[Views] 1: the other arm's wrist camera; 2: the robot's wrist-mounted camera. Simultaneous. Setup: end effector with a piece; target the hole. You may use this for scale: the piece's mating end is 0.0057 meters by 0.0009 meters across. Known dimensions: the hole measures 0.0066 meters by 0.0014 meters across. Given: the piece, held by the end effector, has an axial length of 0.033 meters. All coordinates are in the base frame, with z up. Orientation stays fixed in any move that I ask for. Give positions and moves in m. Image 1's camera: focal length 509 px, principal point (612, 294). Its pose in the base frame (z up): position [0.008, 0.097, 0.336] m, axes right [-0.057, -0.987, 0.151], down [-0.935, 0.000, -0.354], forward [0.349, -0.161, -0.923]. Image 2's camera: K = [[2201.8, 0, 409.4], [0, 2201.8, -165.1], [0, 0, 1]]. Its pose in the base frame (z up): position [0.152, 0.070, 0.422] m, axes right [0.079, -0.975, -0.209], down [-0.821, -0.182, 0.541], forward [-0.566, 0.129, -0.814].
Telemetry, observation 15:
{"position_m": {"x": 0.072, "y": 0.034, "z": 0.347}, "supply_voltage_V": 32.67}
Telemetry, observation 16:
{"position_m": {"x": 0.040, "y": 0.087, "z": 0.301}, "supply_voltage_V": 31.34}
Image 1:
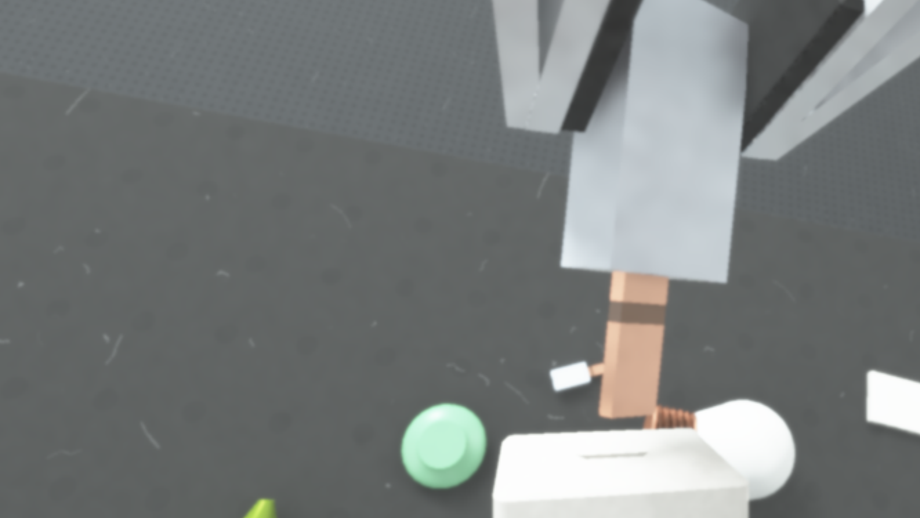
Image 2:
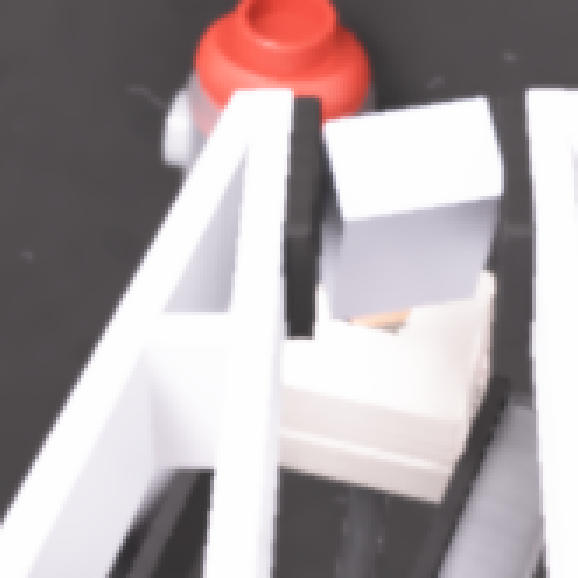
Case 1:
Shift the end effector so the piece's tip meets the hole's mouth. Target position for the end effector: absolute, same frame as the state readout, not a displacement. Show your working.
Now at {"x": 0.040, "y": 0.087, "z": 0.301}
Move by {"x": -0.003, "y": 0.001, "z": -0.002}
x: 0.040 - 0.003 = 0.037
y: 0.087 + 0.001 = 0.088
z: 0.301 - 0.002 = 0.299
Answer: {"x": 0.037, "y": 0.088, "z": 0.299}
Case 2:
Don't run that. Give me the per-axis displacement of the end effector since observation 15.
{"x": -0.032, "y": 0.053, "z": -0.046}
